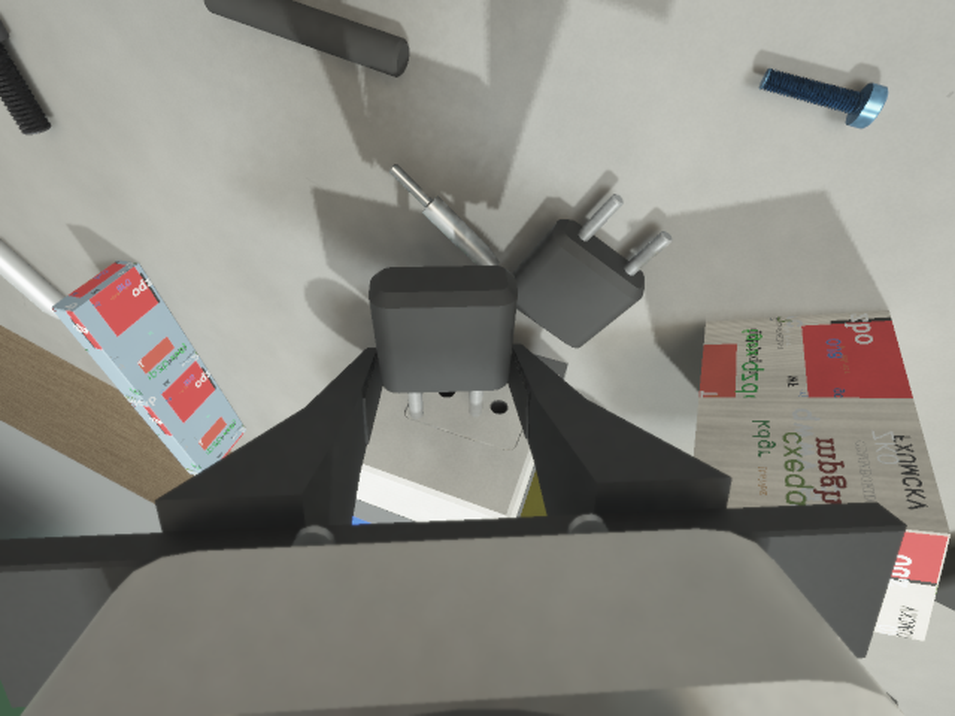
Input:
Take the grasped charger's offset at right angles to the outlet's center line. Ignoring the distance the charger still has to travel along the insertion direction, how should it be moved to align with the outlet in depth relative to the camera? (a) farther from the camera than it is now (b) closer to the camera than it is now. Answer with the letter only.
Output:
a

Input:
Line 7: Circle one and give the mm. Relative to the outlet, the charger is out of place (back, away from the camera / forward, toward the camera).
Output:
Forward, toward the camera, 9 mm

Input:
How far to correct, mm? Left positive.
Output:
-9 mm

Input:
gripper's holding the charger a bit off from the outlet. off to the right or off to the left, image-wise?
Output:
to the left

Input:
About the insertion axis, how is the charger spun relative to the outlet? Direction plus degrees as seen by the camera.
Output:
CCW 24°

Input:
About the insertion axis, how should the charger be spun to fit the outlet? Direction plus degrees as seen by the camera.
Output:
CW 24°
